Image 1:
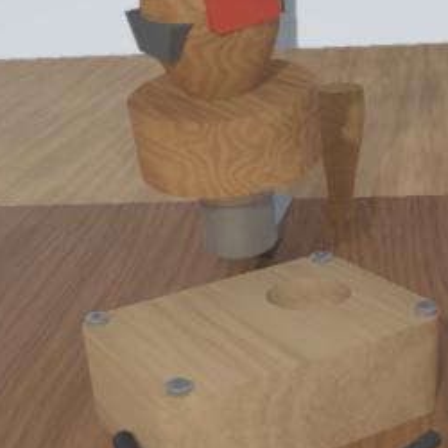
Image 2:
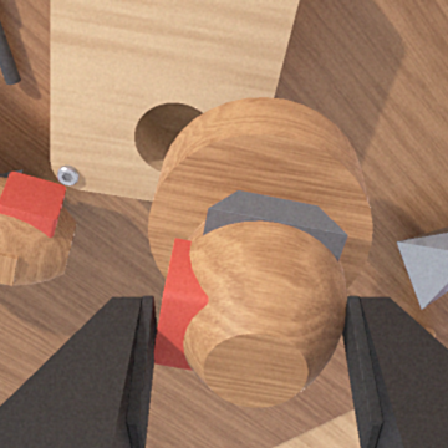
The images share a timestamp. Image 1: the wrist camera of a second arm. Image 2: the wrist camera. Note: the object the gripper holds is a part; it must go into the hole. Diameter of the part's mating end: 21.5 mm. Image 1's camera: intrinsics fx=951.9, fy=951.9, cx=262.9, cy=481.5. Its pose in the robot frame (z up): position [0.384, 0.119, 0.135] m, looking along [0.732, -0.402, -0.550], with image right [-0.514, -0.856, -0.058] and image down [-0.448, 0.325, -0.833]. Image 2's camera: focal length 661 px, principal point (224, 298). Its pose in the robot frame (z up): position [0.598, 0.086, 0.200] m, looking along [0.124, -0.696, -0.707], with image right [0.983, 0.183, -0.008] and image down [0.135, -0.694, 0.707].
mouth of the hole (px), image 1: (308, 293)
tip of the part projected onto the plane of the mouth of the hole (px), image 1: (244, 275)
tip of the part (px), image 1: (241, 242)
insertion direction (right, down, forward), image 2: [0.01, -0.71, 0.71]
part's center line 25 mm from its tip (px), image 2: (260, 195)
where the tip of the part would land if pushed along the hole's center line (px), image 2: (260, 131)
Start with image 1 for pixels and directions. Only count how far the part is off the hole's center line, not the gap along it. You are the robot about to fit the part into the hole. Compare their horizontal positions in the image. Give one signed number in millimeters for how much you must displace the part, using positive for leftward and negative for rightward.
-19 mm
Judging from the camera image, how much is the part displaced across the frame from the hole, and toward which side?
19 mm toward the left
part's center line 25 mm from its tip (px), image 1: (231, 160)
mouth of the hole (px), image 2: (175, 140)
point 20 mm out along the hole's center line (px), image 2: (171, 179)
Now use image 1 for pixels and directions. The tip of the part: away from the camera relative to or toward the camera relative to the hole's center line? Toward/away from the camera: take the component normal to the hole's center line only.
away
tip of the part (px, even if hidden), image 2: (261, 150)
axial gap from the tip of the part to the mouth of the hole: 10 mm
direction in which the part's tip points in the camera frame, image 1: [0.11, 0.76, 0.64]
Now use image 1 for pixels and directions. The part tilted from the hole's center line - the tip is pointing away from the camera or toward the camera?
away
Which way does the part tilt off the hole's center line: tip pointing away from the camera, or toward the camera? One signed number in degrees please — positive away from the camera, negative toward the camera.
+6
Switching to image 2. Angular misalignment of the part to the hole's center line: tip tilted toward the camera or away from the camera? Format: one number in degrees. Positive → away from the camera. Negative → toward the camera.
+6
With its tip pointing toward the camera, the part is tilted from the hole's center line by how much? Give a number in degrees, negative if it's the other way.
-6
